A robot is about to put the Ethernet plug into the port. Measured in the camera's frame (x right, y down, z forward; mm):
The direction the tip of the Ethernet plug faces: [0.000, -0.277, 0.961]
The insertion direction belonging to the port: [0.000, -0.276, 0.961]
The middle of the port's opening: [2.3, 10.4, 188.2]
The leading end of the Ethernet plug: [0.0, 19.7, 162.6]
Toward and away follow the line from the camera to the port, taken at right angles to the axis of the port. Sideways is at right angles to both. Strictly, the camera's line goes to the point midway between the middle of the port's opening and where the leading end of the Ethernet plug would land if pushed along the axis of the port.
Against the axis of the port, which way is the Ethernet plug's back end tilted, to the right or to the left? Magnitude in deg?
0°
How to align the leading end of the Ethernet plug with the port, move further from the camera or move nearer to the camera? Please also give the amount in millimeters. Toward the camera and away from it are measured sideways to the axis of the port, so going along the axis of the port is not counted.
nearer, 1.8 mm
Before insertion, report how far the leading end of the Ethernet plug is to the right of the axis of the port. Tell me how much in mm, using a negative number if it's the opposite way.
-2.3
